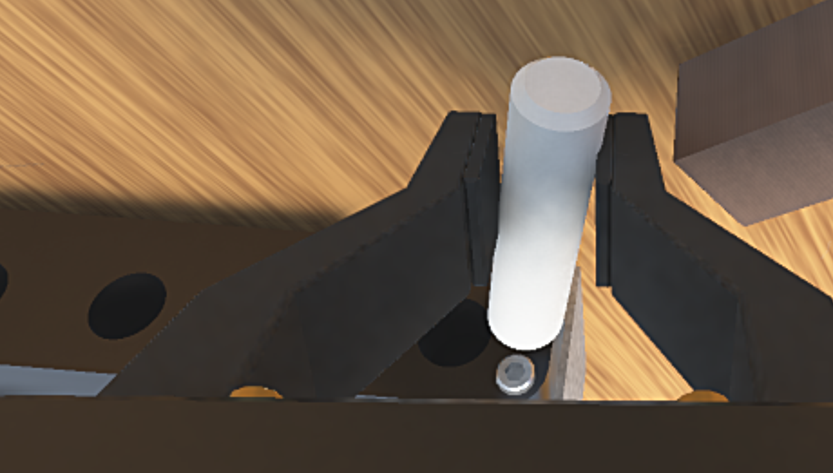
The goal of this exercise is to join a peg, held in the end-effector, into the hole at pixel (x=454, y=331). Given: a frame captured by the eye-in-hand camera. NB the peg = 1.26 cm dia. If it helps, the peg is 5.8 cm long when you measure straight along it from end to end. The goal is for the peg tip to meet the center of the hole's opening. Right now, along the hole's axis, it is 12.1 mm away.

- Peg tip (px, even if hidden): [525, 318]
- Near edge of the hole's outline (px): [461, 365]
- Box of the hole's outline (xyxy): [417, 297, 491, 367]
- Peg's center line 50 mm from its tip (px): [556, 125]
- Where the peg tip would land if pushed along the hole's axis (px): [530, 351]
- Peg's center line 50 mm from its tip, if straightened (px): [496, 130]

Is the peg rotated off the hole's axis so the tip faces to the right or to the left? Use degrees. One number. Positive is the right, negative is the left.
-9

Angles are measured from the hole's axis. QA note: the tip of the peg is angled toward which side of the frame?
Left

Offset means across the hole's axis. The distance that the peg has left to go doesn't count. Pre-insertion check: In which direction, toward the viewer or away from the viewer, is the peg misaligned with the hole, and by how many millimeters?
Toward the viewer, 7.8 mm

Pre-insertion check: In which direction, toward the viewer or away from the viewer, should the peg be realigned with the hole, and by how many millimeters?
Away from the viewer, 7.8 mm

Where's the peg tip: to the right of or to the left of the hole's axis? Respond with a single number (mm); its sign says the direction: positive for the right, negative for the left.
12.2

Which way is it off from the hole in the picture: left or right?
Right
